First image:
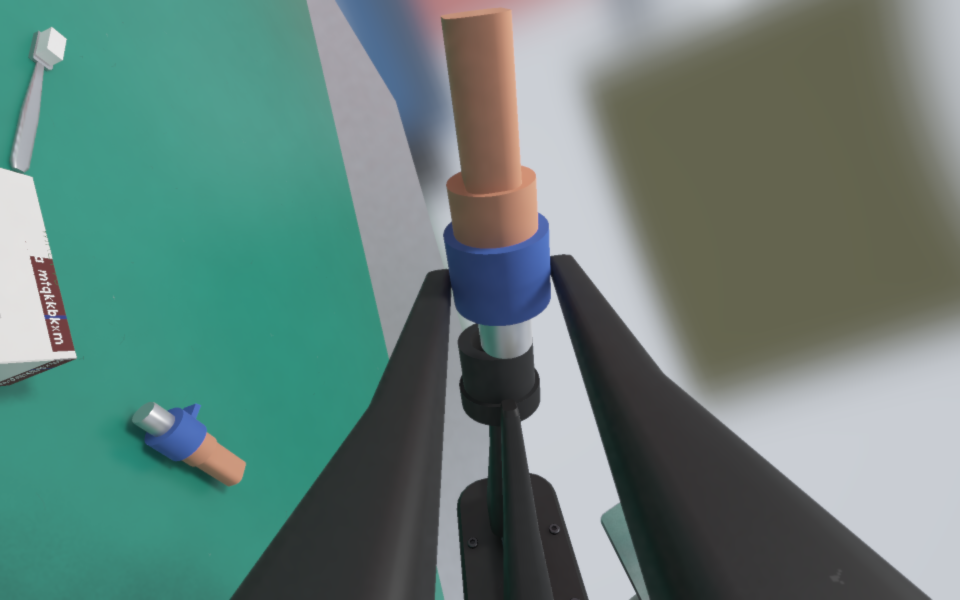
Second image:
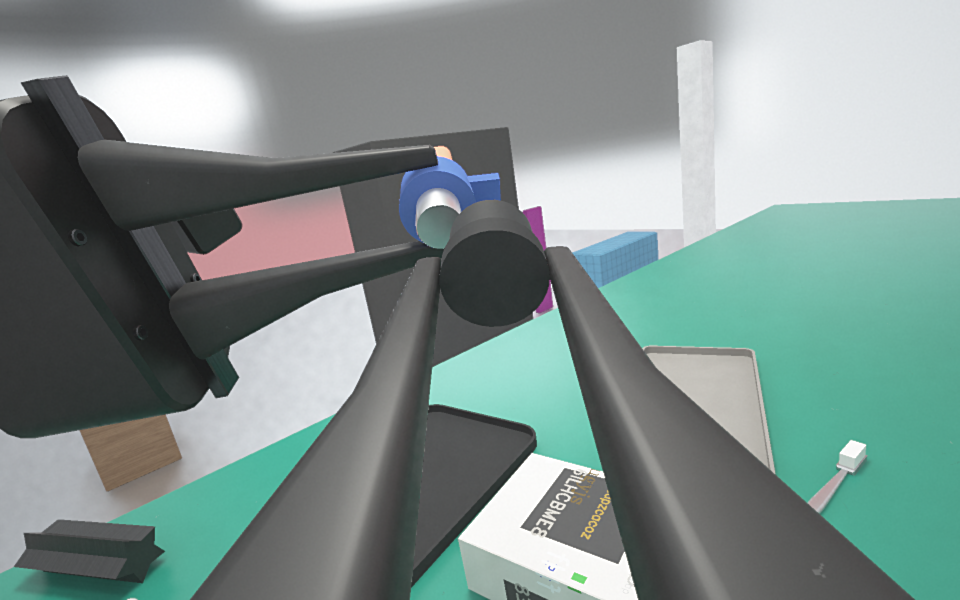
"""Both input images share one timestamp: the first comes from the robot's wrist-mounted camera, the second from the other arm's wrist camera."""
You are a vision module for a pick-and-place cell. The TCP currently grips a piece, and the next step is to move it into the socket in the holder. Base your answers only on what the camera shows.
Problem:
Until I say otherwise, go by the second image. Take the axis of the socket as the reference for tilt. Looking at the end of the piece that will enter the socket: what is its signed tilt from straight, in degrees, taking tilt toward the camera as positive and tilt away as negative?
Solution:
2°
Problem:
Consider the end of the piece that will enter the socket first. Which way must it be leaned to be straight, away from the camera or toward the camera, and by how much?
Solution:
Away from the camera, 2°
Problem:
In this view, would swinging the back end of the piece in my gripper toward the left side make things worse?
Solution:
Yes
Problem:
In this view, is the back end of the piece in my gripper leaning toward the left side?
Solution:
Yes
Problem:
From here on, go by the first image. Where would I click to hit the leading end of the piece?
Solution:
(506, 342)
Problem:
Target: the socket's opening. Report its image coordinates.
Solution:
(494, 338)
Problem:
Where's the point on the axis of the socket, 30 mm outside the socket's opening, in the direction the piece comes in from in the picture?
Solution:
(485, 248)
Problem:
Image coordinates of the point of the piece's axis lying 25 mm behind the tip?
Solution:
(499, 264)
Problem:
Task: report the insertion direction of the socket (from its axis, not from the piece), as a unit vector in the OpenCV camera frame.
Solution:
[0.10, 0.88, 0.47]
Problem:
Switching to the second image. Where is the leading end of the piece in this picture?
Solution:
(440, 227)
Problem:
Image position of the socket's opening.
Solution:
(491, 239)
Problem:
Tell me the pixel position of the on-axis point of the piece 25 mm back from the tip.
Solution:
(437, 200)
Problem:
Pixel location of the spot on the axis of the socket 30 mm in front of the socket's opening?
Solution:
(487, 202)
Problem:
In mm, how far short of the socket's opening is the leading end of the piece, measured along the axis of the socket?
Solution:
7.5 mm
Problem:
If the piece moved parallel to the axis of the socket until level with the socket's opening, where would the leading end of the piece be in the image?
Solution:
(438, 237)
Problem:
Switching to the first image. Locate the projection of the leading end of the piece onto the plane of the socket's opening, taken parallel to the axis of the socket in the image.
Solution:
(508, 364)
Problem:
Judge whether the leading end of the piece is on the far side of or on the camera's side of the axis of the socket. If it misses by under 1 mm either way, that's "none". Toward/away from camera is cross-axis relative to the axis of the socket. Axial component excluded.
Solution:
Camera's side
